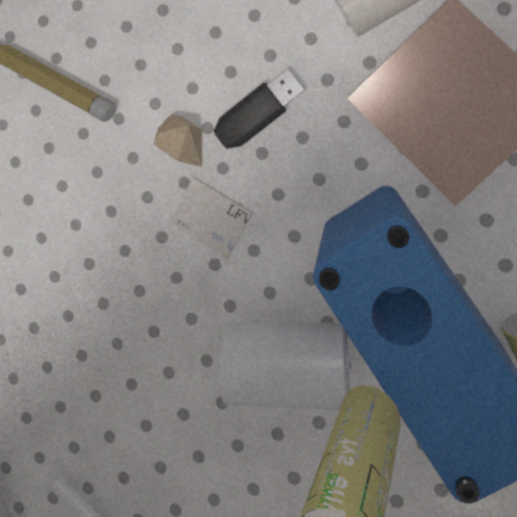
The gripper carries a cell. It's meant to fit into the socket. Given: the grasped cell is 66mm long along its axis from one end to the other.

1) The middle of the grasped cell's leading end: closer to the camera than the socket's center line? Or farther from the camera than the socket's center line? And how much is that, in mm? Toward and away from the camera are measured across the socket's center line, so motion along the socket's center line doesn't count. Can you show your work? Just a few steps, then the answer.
Tip at (370, 414), socket at (401, 316)
Gap along the axis ≈ 3.2 mm
Pushed straight in, it lands at (370, 407)
Its miss has a component of 91.6 px farther from the camera
Scale that way ≈ 3.2 px/mm
Offset = 91.6 / 3.2 = 28.6 mm
=> Farther, 28.6 mm
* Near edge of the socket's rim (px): (398, 286)
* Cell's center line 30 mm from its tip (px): (349, 492)
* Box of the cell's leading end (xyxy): [342, 384, 400, 444]
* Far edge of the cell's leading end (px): (374, 444)
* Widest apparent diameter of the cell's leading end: 66 px
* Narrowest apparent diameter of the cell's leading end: 51 px
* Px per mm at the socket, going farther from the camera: 3.2
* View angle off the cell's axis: 36°
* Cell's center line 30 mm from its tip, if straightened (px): (375, 496)
